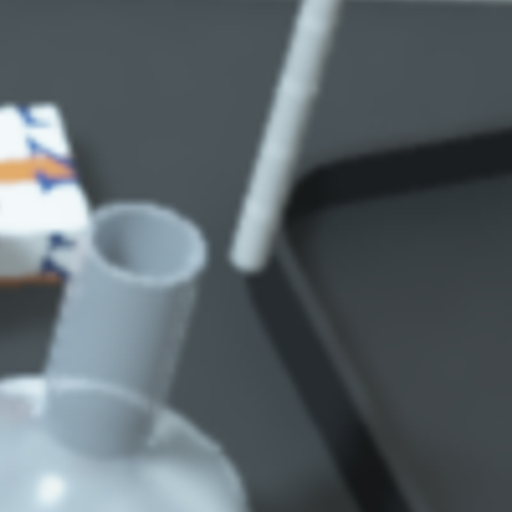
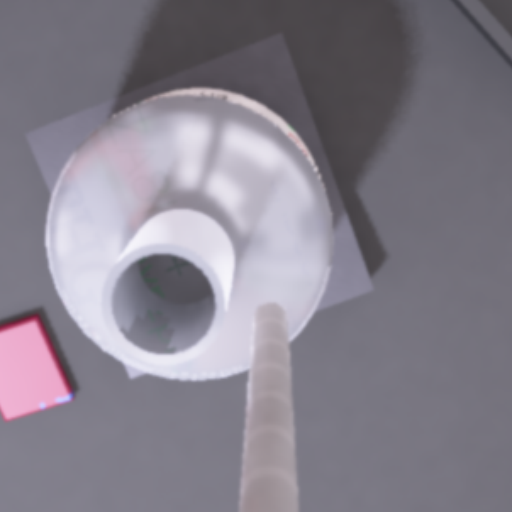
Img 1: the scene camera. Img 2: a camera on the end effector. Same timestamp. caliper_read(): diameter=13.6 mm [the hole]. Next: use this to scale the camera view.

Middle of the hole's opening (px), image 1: [143, 243]
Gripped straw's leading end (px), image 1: [248, 258]
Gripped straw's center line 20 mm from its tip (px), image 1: [285, 134]
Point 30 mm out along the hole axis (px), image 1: [192, 56]
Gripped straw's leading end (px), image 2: [270, 318]
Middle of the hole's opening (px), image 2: [163, 304]
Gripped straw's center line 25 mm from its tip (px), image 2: [270, 375]
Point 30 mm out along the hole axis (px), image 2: [135, 369]
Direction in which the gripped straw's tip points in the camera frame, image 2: [0.01, -0.28, 0.96]
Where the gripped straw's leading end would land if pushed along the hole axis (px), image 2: [270, 310]
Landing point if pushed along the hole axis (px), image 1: [240, 286]
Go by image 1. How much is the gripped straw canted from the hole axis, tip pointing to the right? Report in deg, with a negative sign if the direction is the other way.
0
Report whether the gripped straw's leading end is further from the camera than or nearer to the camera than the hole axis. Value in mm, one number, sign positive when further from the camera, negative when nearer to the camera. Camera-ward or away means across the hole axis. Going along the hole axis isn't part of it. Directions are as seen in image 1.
-3.5
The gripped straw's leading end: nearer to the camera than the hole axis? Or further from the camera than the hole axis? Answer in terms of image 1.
Nearer
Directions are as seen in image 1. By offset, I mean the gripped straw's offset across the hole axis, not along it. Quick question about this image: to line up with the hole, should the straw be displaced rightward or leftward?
It should be displaced leftward.
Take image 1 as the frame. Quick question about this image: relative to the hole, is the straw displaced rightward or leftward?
It's displaced rightward.
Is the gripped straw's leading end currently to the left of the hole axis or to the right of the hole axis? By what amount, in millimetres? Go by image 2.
13.8 mm right
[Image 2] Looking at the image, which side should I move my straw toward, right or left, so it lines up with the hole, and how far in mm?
Left, 13.8 mm
